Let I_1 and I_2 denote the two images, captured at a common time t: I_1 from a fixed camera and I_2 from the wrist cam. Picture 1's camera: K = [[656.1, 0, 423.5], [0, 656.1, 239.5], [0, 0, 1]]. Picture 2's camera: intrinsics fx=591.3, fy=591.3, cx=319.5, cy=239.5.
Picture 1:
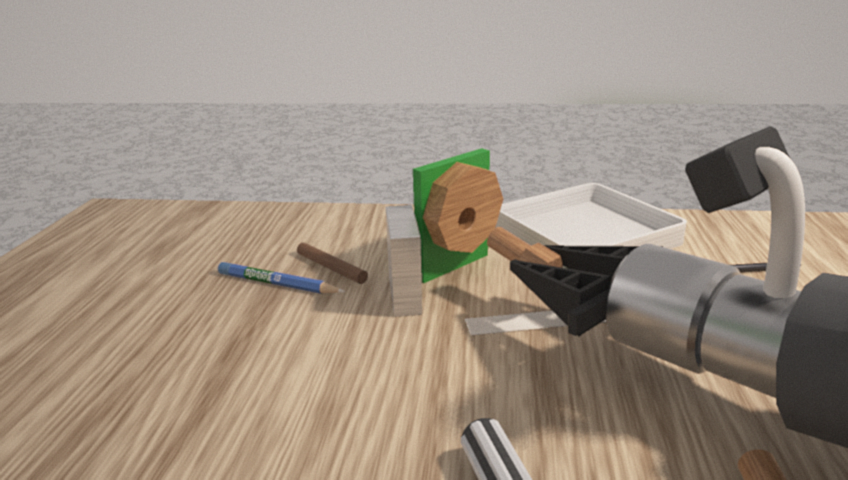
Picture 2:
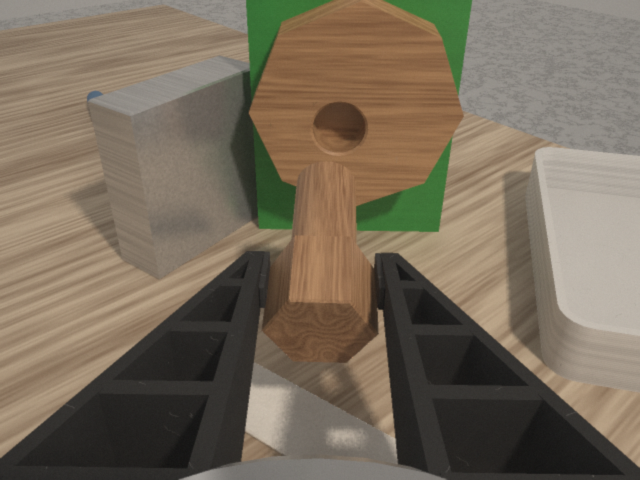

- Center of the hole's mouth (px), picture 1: (467, 219)
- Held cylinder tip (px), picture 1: (495, 237)
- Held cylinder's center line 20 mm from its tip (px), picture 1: (516, 250)
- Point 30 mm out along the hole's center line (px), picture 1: (497, 231)
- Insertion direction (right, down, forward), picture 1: [-0.66, -0.30, 0.69]
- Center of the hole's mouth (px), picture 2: (339, 129)
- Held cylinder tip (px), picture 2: (326, 185)
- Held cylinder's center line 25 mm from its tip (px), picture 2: (323, 249)
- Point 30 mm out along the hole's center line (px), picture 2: (340, 173)
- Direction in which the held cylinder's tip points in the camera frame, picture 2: [0.03, -0.69, 0.72]
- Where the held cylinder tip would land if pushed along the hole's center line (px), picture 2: (327, 137)
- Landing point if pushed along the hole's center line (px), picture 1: (463, 224)
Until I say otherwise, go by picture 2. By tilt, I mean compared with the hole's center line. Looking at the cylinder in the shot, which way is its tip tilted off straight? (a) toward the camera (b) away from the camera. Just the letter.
a
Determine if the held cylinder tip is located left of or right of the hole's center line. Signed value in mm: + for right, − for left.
-3.9
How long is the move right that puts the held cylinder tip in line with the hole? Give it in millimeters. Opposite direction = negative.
3.9
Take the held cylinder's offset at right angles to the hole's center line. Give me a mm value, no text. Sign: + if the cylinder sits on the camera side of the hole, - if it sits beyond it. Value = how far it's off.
-2.8
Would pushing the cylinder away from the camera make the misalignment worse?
Yes
